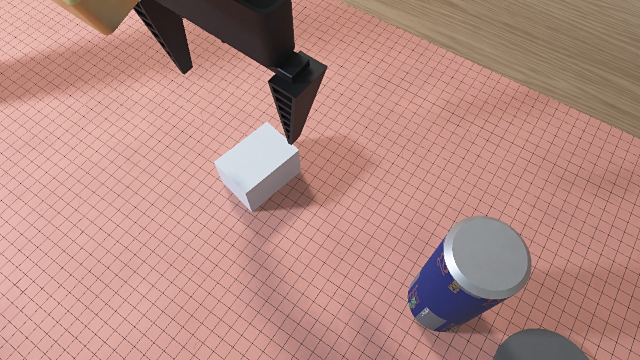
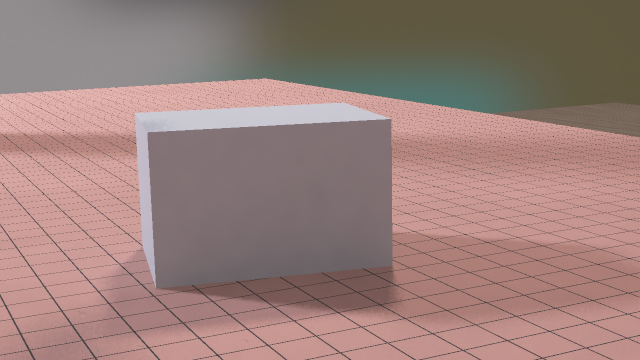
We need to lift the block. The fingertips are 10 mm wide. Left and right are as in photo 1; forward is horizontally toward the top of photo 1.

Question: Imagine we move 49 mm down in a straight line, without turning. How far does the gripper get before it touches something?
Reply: All the way
